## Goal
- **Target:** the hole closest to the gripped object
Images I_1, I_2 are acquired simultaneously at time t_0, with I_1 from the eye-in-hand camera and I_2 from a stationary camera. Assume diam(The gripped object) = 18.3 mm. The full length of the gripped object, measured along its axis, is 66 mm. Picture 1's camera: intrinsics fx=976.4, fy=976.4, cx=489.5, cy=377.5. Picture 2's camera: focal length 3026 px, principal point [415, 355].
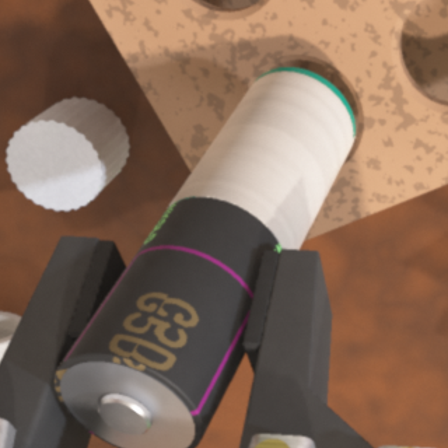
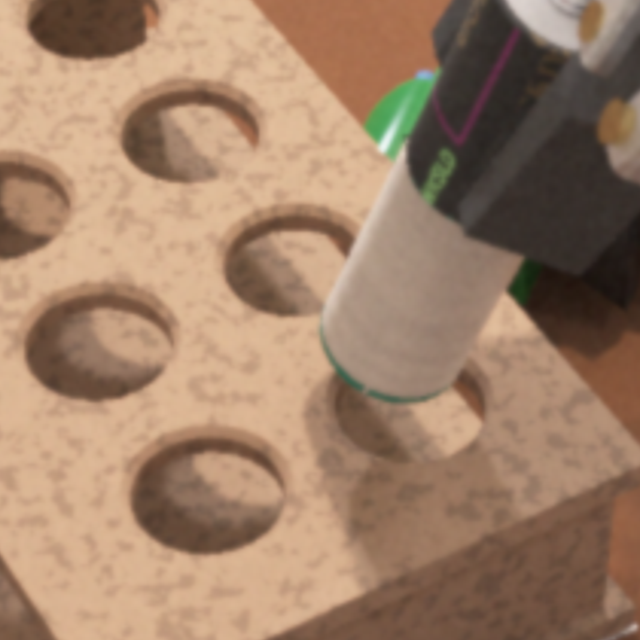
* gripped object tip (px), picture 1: [302, 117]
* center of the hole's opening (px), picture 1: [303, 117]
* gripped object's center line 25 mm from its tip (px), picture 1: [247, 208]
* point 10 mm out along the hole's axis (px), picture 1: [290, 134]
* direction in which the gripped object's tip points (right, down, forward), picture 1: [0.19, -0.72, 0.67]
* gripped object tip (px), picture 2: [389, 344]
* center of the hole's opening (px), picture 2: [410, 400]
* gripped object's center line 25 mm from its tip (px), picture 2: [454, 220]
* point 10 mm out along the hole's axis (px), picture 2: [411, 344]
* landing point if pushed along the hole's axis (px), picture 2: [388, 391]
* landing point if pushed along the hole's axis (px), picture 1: [312, 103]
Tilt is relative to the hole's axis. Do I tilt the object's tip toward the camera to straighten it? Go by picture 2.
Yes.
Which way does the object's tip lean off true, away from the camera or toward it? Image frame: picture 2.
Away
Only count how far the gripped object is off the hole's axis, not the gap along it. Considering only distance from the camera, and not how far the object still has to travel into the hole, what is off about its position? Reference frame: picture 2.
It is too far from the camera
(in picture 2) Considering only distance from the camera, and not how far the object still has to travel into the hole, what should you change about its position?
Move it closer to the camera
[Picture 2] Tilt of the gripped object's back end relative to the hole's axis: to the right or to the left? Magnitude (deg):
right, 17°
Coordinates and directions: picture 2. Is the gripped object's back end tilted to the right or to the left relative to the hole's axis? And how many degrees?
right, 17°
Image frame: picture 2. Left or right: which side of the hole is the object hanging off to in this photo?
left
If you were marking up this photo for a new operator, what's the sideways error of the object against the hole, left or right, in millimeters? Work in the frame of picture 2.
Left, 2.7 mm
